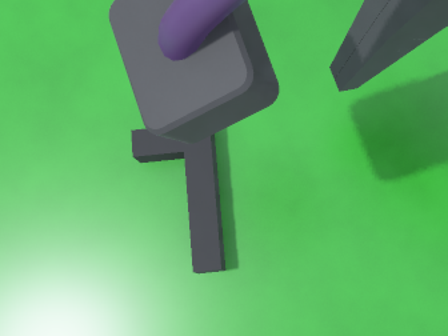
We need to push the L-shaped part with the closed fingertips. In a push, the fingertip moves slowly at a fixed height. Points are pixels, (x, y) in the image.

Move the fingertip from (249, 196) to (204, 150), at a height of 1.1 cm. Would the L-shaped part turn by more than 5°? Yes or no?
Yes
